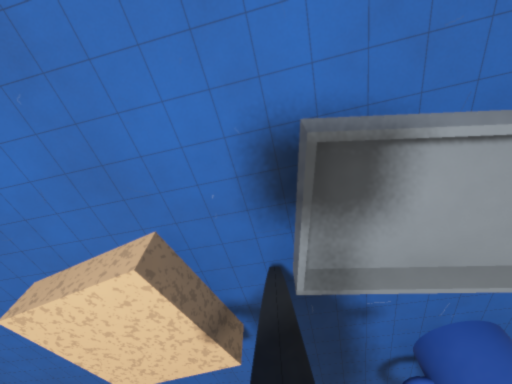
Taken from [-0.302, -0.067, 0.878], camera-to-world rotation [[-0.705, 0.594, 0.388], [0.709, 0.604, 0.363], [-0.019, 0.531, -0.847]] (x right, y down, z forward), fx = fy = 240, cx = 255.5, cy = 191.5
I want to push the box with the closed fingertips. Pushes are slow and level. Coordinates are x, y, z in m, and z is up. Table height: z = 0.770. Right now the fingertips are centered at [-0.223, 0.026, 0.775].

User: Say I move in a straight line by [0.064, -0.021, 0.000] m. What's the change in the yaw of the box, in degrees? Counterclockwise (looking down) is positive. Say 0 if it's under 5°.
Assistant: 0

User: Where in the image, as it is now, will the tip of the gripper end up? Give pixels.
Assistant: [187, 297]

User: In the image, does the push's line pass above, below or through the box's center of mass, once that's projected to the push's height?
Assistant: Through it

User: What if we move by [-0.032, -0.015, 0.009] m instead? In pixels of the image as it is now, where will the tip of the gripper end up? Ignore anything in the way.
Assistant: [299, 240]

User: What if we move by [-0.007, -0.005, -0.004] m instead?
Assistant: [276, 254]

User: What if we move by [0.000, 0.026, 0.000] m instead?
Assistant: [301, 288]

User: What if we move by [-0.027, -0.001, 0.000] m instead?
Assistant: [306, 246]
